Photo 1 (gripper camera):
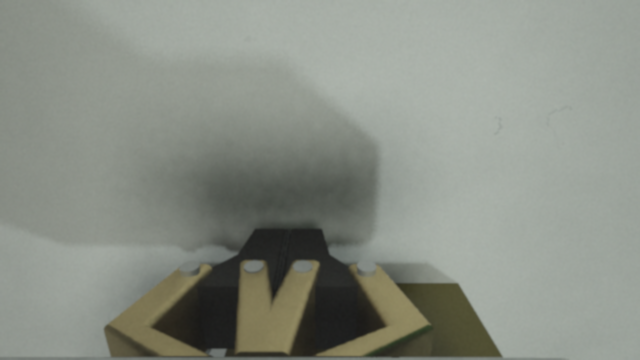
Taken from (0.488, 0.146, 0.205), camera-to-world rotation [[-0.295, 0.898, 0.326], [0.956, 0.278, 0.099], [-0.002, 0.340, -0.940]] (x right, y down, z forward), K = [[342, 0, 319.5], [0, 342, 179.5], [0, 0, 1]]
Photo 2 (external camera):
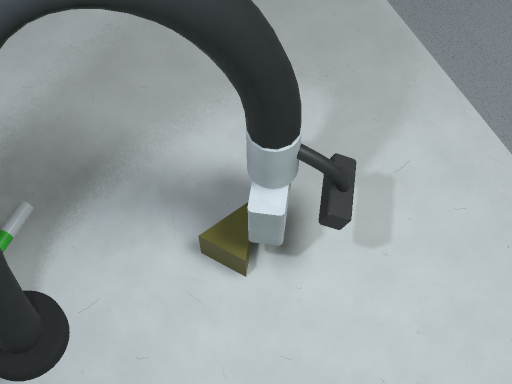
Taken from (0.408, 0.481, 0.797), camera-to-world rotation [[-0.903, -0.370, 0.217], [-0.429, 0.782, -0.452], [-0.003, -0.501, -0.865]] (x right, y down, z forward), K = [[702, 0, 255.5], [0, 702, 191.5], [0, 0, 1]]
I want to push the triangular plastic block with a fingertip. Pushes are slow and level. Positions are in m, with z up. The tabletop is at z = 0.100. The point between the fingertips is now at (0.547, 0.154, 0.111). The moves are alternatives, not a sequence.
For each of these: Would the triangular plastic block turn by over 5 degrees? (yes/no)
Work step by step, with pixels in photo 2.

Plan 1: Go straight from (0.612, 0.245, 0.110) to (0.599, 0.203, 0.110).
Center of mass: (234, 239)
Path: (179, 271) to (208, 243)
Looking along the push, its line passes 0.020 m left of the center of mass.
Pushing on the left turns it clockwise.
Answer: yes

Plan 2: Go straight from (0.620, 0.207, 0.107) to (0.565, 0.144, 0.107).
Center of mass: (234, 239)
Path: (190, 240) to (260, 214)
Looking along the push, its line passes 0.024 m left of the center of mass.
Pushing on the left turns it clockwise.
Answer: yes
